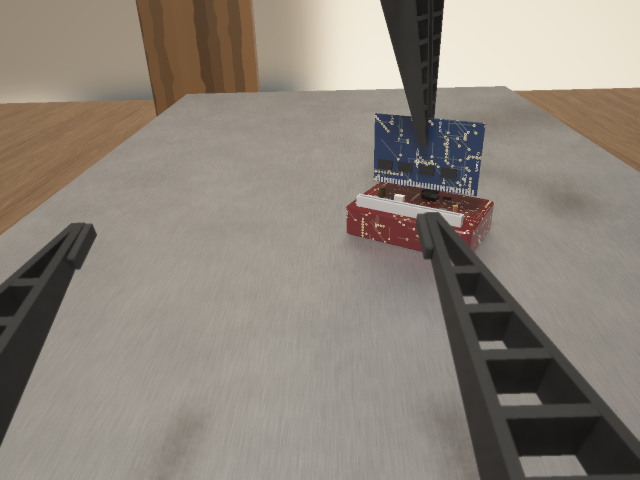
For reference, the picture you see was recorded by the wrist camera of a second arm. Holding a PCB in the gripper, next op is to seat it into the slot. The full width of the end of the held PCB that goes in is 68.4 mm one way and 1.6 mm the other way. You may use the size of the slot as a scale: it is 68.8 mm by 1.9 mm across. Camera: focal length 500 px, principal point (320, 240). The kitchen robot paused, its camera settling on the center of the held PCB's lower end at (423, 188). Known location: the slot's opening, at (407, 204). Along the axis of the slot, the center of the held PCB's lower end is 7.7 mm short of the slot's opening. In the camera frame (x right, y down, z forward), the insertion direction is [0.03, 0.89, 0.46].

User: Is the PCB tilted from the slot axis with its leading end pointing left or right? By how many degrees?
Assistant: 0.0°
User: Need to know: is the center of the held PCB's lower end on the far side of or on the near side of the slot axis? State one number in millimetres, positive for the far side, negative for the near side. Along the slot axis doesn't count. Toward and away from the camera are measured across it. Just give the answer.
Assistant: 11
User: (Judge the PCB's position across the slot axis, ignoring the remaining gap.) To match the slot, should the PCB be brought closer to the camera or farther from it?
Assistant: Closer
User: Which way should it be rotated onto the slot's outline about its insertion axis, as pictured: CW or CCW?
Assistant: CW
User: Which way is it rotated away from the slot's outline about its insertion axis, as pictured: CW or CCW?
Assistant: CCW
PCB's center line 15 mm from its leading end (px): (424, 166)
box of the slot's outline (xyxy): [360, 195, 459, 215]
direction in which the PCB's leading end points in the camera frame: [0.03, 0.88, 0.47]
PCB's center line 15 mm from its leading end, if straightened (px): (424, 166)
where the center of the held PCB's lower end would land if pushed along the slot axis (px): (422, 199)
